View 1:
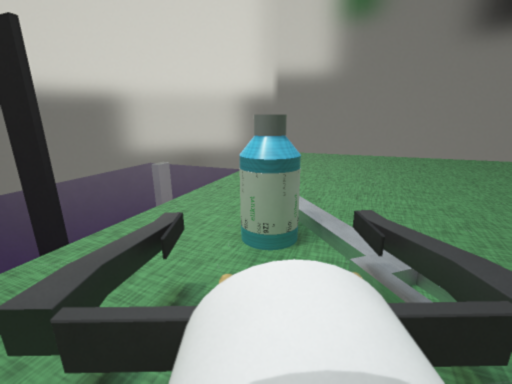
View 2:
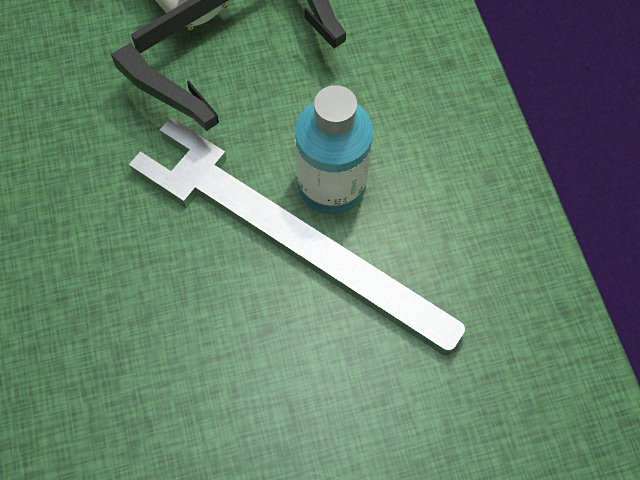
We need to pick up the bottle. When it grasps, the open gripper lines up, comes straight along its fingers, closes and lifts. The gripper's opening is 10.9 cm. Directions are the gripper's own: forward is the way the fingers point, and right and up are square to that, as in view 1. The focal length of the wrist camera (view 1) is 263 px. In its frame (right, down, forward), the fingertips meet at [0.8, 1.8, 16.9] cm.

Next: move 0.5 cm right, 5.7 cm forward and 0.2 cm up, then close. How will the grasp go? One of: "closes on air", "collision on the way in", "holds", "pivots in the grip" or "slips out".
slips out
